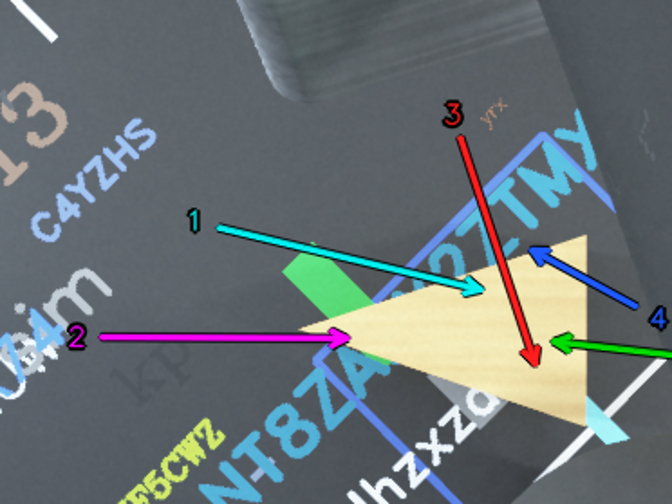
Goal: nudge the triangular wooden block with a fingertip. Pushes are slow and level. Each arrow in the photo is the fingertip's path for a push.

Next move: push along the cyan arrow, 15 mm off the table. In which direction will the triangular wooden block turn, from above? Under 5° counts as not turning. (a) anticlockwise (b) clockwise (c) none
c
